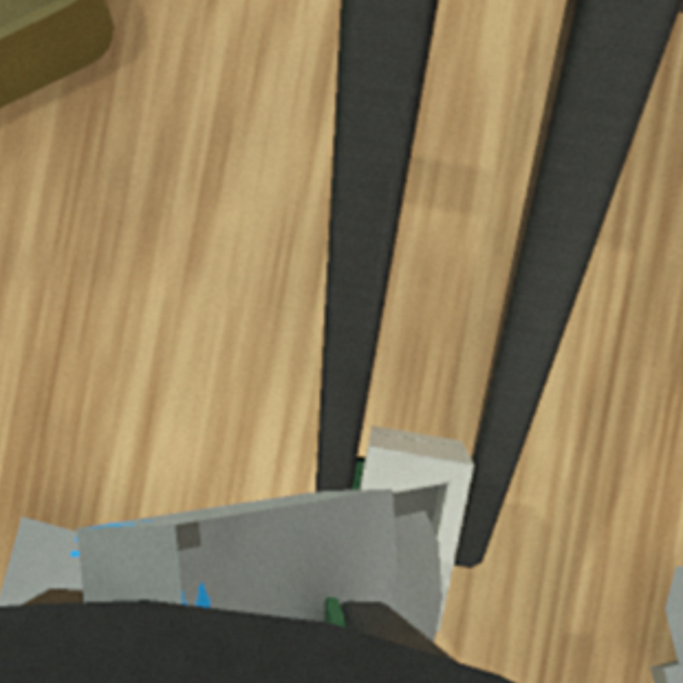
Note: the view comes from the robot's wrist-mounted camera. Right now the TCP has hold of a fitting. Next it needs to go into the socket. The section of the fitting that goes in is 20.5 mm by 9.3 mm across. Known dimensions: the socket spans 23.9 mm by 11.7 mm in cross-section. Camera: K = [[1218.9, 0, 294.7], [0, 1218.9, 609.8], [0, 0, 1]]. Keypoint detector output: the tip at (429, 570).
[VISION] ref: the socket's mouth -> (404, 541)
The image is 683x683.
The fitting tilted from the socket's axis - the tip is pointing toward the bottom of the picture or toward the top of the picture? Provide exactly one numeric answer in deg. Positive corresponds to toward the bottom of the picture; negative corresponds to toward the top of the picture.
2.9
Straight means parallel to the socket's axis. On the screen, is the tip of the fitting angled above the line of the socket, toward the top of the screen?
No
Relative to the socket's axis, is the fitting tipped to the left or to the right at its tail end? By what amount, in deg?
27.6° left
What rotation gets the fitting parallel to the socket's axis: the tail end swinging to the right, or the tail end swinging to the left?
Right
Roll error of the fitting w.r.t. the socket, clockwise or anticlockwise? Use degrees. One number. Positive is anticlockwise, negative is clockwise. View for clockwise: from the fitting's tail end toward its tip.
15.8
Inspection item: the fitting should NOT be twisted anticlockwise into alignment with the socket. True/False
True
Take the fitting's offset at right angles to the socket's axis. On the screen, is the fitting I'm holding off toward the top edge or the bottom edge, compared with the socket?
top
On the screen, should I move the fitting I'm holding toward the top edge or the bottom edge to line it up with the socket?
bottom
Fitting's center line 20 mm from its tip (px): (368, 589)
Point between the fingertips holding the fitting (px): (217, 613)
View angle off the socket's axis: 11.1°
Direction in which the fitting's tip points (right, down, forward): [0.53, -0.16, 0.83]
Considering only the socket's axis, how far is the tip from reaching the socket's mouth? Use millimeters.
Hard to tell from nearly end-on: about 24 to 47 mm. A look from the side would settle it.
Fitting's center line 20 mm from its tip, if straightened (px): (433, 600)
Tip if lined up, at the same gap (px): (406, 578)
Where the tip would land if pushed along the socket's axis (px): (424, 534)
